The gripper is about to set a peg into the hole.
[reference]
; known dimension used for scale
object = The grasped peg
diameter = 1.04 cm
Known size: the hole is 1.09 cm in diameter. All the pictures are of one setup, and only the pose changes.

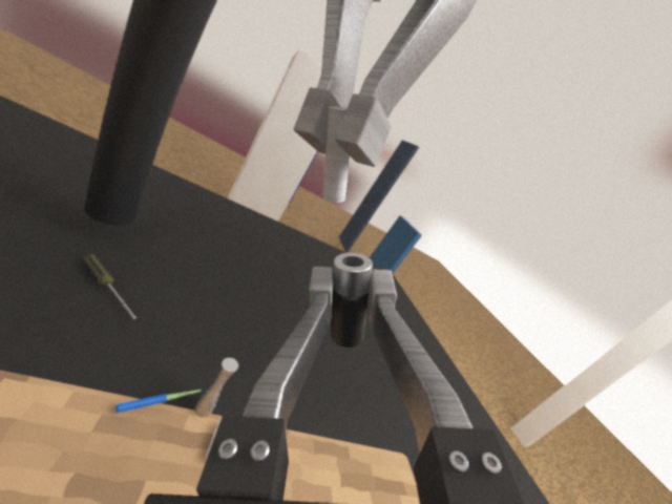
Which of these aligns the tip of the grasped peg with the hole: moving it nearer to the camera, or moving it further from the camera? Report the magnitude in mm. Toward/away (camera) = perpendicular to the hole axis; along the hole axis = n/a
nearer, 8.6 mm
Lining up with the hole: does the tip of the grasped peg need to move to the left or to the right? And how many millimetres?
right, 10.9 mm
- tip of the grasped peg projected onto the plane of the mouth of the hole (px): (331, 251)

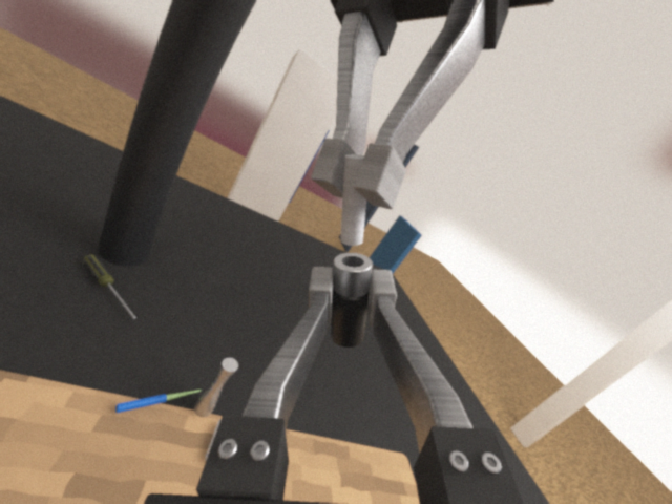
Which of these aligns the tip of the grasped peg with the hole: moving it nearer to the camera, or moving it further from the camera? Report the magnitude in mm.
further, 0.2 mm
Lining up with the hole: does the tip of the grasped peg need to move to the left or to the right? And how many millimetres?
right, 1.5 mm
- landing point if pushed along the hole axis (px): (350, 261)

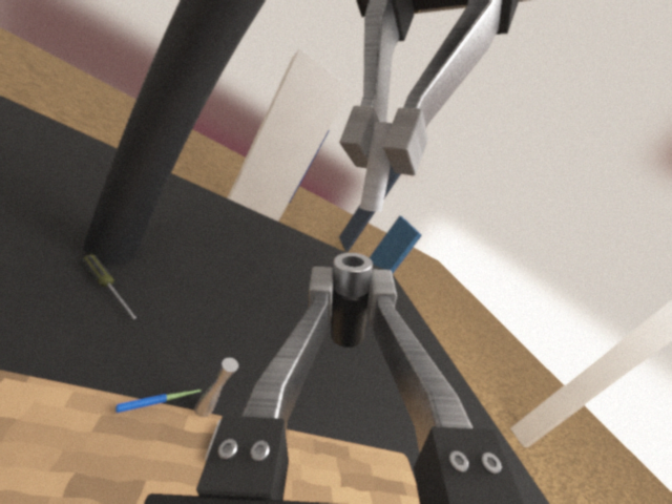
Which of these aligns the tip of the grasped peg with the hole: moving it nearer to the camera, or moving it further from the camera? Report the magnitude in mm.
nearer, 10.1 mm
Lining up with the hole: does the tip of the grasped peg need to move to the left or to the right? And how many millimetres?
left, 6.0 mm
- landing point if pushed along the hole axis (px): (366, 253)

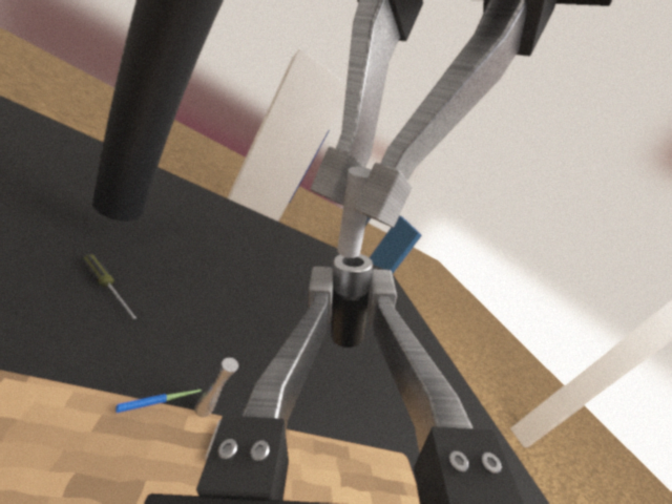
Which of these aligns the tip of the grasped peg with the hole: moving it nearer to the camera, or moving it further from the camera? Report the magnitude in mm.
further, 4.6 mm
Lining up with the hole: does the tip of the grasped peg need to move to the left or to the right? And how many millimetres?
right, 2.4 mm
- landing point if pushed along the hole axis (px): (347, 265)

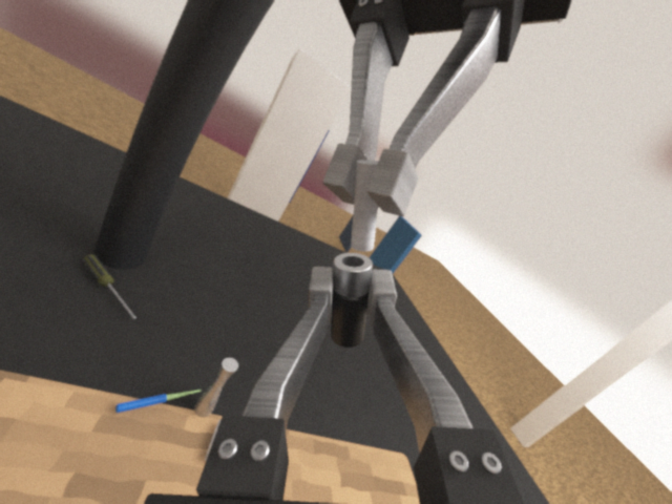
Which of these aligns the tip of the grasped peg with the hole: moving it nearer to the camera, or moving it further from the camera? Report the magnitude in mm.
further, 2.1 mm
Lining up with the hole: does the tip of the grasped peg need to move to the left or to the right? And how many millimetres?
left, 3.6 mm
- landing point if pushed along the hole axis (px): (360, 264)

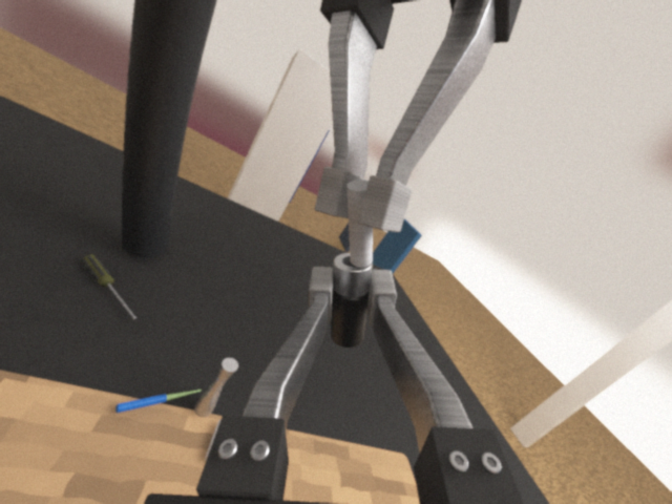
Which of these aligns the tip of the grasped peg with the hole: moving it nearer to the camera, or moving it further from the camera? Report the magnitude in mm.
further, 2.4 mm
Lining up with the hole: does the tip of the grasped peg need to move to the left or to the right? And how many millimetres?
left, 3.8 mm
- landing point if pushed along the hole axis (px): (360, 264)
